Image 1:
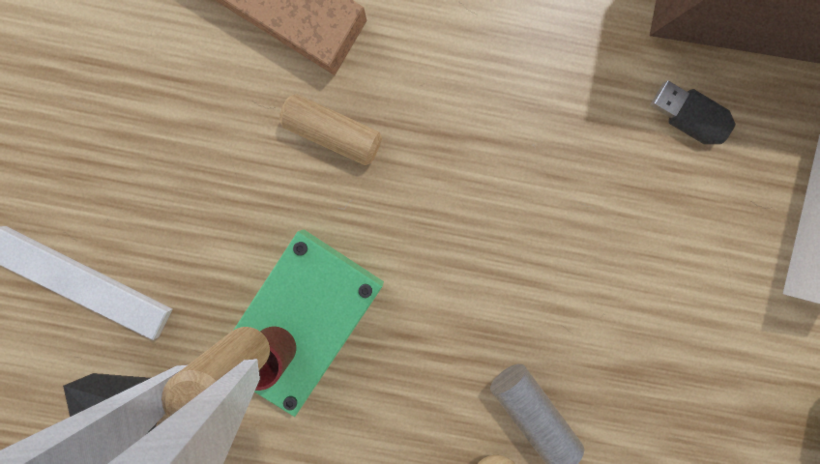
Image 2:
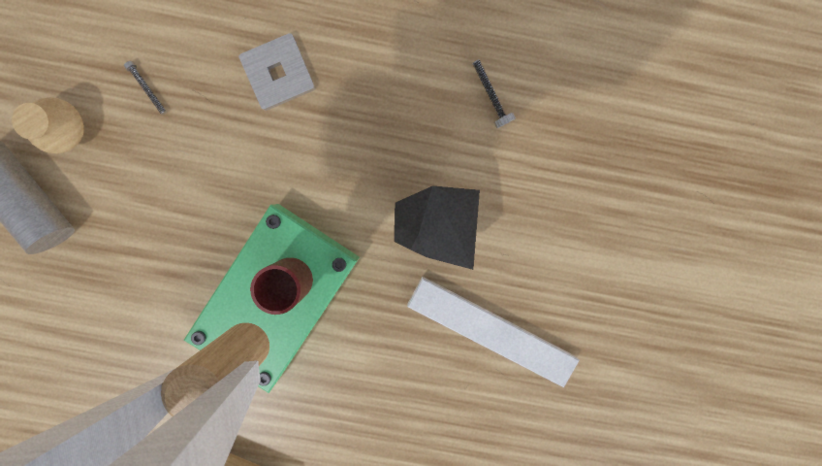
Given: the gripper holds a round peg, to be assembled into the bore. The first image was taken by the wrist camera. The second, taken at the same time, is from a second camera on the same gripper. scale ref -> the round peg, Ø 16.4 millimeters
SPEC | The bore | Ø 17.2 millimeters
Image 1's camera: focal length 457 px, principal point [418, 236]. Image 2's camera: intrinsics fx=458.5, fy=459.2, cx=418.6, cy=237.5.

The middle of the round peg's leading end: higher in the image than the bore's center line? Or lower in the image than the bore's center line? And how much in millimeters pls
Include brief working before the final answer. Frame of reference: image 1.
Tip at [248, 347], bore at [257, 366]
Gap along the axis ≈ 20.6 mm
Pushed straight in, it lands at [266, 330]
Its miss has a component of 36.2 px toward the top of the picture
Scale that way ≈ 2.41 px/mm
Offset = 36.2 / 2.41 = 15.0 mm
So: 15.0 mm higher
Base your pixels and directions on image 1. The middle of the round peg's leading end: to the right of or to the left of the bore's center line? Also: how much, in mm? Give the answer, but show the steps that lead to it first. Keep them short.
Tip at [248, 347], bore at [257, 366]
Gap along the axis ≈ 20.6 mm
Pushed straight in, it lands at [266, 330]
Its miss has a component of 10.0 px to the right
Scale that way ≈ 2.49 px/mm
Offset = 10.0 / 2.49 = 4.0 mm
So: 4.0 mm right
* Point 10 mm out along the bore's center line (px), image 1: [248, 376]
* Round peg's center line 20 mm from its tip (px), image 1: [226, 368]
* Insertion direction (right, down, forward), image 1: [-0.02, -0.09, 1.00]
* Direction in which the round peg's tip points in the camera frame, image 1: [-0.02, -0.09, 1.00]
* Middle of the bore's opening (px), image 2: [275, 290]
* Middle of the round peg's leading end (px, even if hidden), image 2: [248, 343]
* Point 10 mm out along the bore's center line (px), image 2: [267, 295]
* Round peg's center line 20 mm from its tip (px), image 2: [225, 364]
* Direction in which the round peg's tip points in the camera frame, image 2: [-0.02, -0.09, 1.00]
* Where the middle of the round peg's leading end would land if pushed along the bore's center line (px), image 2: [266, 327]
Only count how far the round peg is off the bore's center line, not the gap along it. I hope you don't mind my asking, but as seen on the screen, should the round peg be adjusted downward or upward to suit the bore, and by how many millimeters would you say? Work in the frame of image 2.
Upward, 15.0 mm
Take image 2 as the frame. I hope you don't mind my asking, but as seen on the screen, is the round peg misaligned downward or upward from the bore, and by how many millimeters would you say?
Downward, 15.0 mm
